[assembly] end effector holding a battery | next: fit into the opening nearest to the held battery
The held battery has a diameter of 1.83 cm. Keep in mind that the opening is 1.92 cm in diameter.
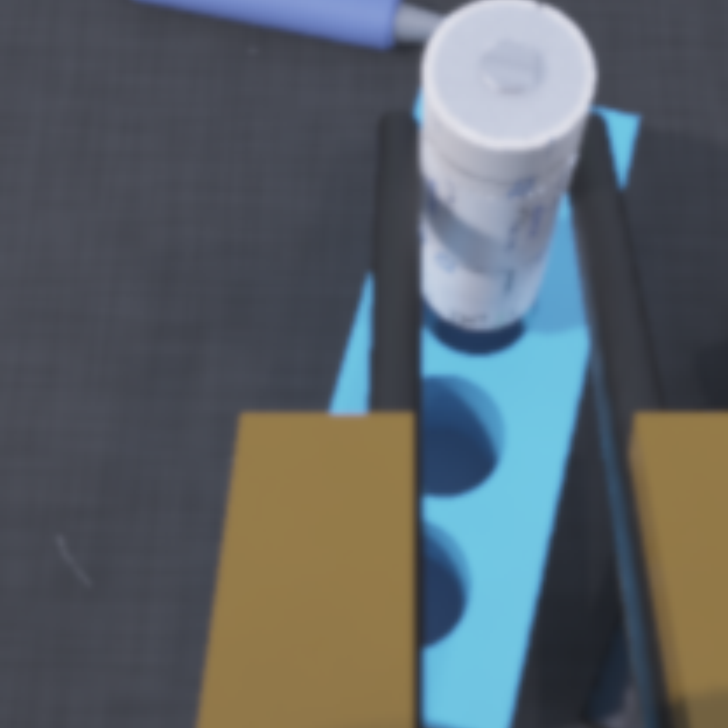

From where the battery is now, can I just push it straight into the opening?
Yes. It's lined up and straight, so push it straight in.
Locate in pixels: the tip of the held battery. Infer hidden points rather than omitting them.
(480, 271)
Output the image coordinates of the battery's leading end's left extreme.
(420, 262)
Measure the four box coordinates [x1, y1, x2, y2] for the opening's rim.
[417, 242, 537, 356]
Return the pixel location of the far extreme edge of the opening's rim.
(484, 242)
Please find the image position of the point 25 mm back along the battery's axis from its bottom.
(489, 209)
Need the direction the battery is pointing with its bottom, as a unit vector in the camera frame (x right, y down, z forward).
[0.00, 0.39, 0.92]
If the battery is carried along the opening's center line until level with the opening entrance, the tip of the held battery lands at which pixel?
(477, 296)
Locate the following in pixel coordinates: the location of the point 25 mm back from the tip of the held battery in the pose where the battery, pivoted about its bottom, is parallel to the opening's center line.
(488, 209)
